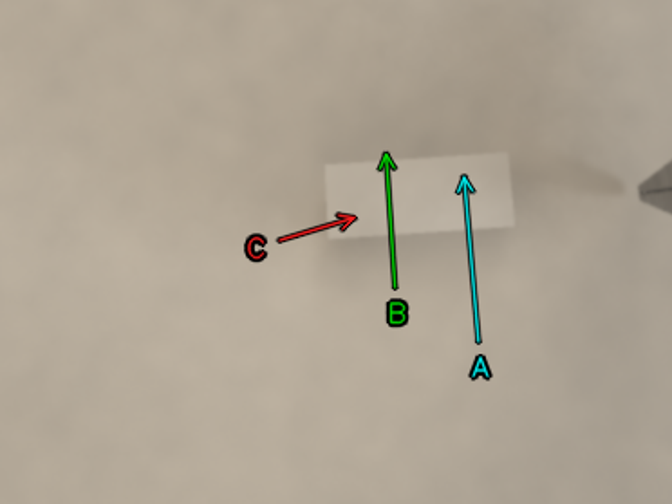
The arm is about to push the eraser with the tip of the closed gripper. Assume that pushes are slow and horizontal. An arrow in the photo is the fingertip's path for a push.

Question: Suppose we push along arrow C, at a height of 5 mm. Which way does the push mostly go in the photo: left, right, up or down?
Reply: right

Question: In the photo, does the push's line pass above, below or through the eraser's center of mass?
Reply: Through it

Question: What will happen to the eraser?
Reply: It slides along with almost no turn.
